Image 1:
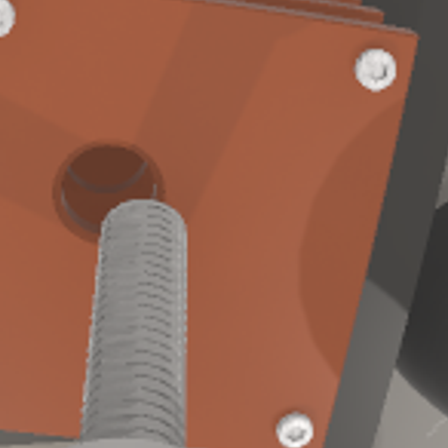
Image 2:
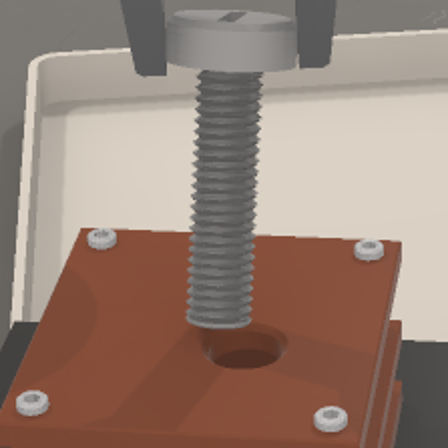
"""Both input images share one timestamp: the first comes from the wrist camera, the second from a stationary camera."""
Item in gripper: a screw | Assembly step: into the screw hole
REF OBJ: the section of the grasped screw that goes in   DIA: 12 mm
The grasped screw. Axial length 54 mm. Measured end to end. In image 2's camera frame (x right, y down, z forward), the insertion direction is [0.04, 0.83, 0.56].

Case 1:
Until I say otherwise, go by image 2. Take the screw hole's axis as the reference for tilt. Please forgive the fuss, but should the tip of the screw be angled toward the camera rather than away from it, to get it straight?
No

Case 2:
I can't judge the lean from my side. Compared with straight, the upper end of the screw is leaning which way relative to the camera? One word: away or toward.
away

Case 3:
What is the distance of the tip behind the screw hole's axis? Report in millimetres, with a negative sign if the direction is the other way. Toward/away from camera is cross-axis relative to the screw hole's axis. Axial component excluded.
5.0

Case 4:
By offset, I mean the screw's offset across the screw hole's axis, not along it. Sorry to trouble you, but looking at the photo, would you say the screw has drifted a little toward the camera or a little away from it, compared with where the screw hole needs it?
away

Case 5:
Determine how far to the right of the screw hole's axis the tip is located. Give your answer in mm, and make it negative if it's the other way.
-4.5

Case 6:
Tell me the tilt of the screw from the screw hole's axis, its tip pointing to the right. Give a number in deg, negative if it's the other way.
-6

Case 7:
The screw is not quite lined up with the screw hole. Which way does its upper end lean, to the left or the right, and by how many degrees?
To the right, 6°
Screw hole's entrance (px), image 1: (108, 193)
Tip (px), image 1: (144, 230)
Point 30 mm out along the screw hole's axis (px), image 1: (114, 281)
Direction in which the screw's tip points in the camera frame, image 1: [0.03, -0.64, 0.77]
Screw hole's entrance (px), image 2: (245, 345)
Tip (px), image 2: (218, 321)
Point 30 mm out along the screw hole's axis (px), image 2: (237, 197)
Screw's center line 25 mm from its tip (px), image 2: (224, 184)
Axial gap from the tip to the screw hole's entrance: 2.2 mm
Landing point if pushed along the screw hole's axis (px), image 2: (219, 332)
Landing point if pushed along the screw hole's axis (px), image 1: (143, 225)
